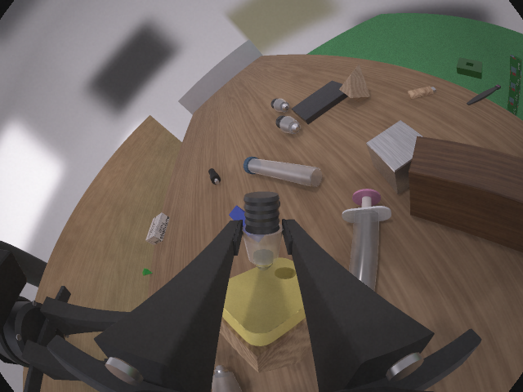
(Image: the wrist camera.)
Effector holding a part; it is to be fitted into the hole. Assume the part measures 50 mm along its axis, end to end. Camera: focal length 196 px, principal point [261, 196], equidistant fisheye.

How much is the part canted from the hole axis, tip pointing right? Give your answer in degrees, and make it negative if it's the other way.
0
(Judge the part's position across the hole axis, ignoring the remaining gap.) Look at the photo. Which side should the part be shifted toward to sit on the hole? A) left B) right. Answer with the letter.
B
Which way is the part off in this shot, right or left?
It's off to the left.
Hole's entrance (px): [285, 272]
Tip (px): [263, 268]
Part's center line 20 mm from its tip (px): [262, 241]
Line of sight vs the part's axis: 57 deg
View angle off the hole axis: 56 deg
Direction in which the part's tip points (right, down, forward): [0.03, 0.98, 0.20]
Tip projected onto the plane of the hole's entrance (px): [263, 273]
